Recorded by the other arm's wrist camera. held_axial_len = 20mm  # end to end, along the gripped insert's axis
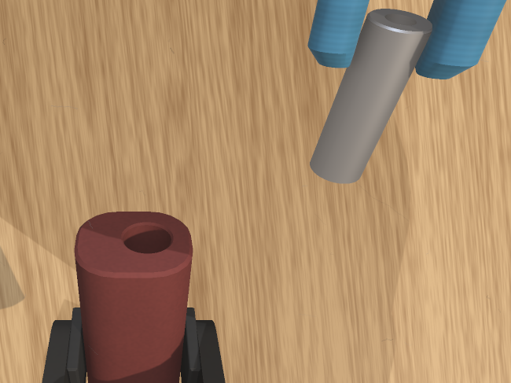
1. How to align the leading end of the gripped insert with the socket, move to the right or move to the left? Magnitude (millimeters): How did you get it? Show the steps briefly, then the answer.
Leading end at (335, 168), socket at (147, 237)
Gap along the axis ≈ 21.9 mm
Pushed straight in, it lands at (299, 284)
Its miss has a component of 156.9 px to the right
Scale that way ≈ 5.57 px/mm
Offset = 156.9 / 5.57 = 28.2 mm
Answer: left, 28.2 mm
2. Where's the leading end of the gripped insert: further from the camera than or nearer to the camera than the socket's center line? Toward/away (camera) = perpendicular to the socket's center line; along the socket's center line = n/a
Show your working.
Leading end at (335, 168), socket at (147, 237)
Gap along the axis ≈ 21.9 mm
Pushed straight in, it lands at (299, 284)
Its miss has a component of 25.1 px nearer to the camera
Scale that way ≈ 3.42 px/mm
Offset = 25.1 / 3.42 = 7.3 mm
Answer: nearer
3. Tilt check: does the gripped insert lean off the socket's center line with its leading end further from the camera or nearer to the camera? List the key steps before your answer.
If it were straight, the gripped insert would be seen about 64° from end-on
It's seen about 60° from end-on
Its back end leans 64 - 60 = 4° nearer to the camera, so its leading end points further from the camera
Answer: further
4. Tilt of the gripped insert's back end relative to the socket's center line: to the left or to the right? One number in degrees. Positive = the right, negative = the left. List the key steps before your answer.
Leading end at (335, 168)
10 mm back along its center line: (364, 101)
If it were straight, that would be at (357, 97)
The difference has a component of 6.9 px to the right
At about 8.37 px/mm, that's 6.9 / 8.37 = 0.8 mm
Its back end leans asin(0.8 / 10) = 5° that way, so its leading end points to the left
Answer: 5
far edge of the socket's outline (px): (151, 223)
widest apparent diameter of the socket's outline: 48 px
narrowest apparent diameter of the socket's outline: 29 px
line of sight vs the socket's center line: 54 degrees
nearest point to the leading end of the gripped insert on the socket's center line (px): (149, 127)
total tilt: 7 degrees
